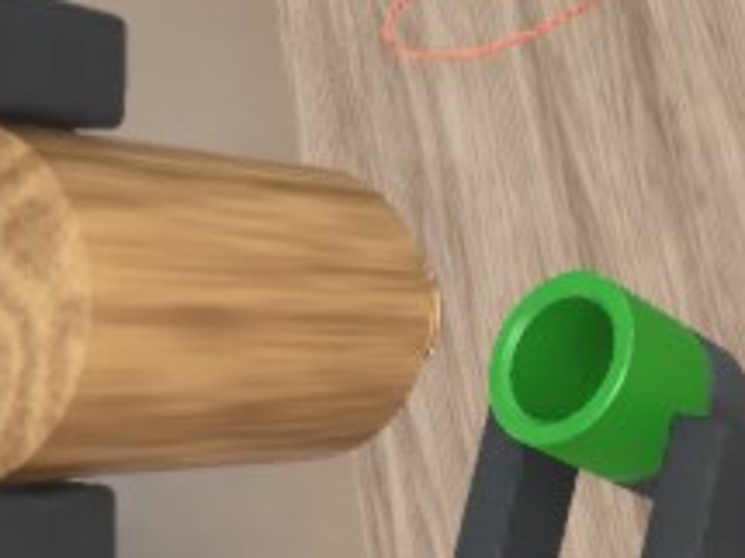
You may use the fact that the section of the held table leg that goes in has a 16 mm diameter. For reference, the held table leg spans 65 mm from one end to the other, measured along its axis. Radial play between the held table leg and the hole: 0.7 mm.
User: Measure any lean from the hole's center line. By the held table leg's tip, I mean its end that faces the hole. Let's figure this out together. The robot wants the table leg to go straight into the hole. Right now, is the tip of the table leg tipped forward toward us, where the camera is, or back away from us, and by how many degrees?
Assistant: Back away from us, 22 degrees.
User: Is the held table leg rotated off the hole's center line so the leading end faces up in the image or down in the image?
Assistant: Up
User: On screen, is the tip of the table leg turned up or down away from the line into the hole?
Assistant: up
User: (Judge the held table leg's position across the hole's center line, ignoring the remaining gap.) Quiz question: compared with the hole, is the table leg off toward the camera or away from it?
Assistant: Toward it
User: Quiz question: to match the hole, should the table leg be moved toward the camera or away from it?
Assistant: Away from it
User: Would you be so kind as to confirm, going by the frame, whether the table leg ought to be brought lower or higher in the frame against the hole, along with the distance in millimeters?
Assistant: Higher, 5.1 mm
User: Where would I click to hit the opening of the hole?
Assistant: (556, 355)
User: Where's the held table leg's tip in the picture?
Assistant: (386, 316)
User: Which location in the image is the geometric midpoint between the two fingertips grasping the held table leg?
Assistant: (62, 306)
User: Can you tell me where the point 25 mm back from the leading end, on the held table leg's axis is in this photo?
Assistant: (256, 312)
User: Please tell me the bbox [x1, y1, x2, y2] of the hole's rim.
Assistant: [505, 293, 609, 419]
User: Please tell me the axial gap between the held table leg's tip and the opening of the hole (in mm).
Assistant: 29.9 mm
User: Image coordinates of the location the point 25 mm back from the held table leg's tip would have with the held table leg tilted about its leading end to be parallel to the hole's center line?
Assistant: (219, 233)
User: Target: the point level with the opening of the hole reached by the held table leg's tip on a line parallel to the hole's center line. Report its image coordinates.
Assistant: (548, 396)
